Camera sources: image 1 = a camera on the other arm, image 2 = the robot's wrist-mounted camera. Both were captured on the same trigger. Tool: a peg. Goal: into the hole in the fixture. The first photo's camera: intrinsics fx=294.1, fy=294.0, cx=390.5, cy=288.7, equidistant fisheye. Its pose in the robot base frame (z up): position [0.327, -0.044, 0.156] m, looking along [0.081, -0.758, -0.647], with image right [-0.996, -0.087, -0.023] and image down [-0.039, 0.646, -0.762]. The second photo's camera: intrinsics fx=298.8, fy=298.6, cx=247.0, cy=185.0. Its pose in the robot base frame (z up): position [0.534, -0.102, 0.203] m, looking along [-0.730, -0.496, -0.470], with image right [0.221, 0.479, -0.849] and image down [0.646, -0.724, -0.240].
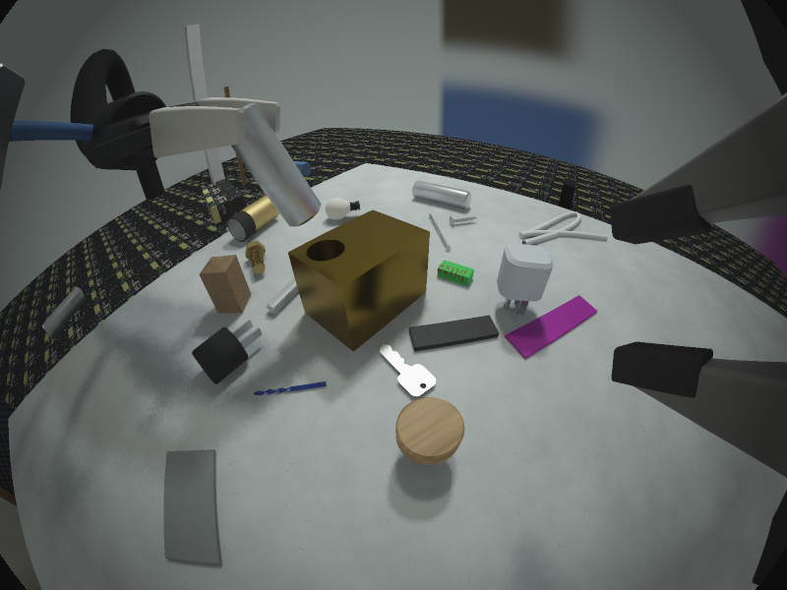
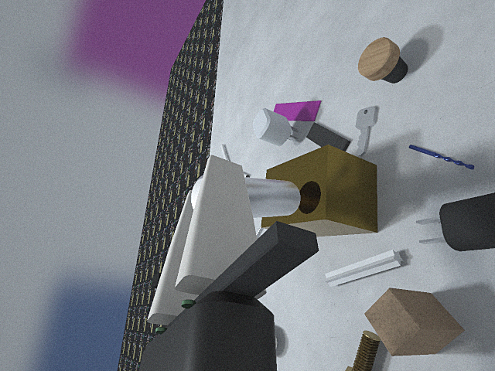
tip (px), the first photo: (306, 216)
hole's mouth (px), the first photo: (325, 249)
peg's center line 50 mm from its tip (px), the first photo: (260, 149)
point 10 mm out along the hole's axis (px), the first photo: (323, 236)
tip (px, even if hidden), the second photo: (286, 198)
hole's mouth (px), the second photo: (308, 197)
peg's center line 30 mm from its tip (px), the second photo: (260, 197)
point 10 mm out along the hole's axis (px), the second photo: (298, 194)
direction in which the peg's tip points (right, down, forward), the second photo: [0.65, 0.04, 0.76]
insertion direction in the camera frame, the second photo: [0.85, 0.24, 0.47]
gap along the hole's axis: 24.5 mm
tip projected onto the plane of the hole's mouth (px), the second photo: (313, 205)
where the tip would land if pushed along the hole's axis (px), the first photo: (312, 249)
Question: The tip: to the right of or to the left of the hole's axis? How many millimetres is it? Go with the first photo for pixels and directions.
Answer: left, 8.2 mm
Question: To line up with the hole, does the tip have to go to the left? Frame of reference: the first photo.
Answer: no
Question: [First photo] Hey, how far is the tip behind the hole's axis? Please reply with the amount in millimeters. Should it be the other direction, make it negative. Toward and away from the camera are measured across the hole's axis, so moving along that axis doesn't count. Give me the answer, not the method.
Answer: +3.3
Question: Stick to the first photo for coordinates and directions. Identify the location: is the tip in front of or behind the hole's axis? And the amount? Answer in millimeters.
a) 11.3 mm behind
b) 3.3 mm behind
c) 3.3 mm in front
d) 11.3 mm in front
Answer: b
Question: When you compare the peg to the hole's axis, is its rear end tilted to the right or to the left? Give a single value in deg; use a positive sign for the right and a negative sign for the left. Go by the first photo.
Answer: -23
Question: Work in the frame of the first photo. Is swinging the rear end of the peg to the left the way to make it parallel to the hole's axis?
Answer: no
